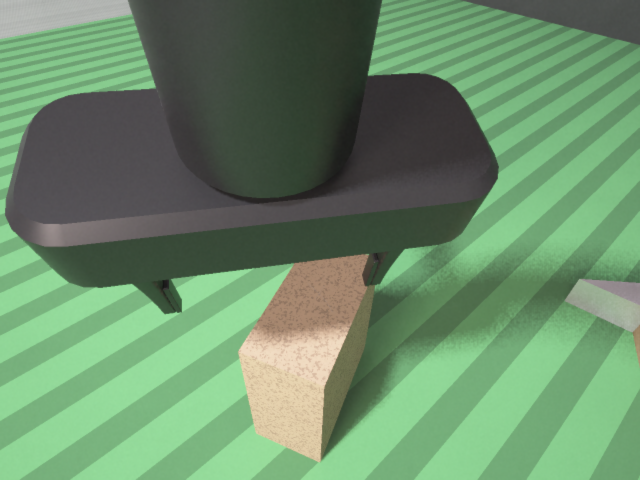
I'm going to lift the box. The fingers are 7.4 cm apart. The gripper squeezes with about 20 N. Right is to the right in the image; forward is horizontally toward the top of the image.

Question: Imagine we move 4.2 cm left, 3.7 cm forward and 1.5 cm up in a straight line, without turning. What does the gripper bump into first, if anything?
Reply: Nothing
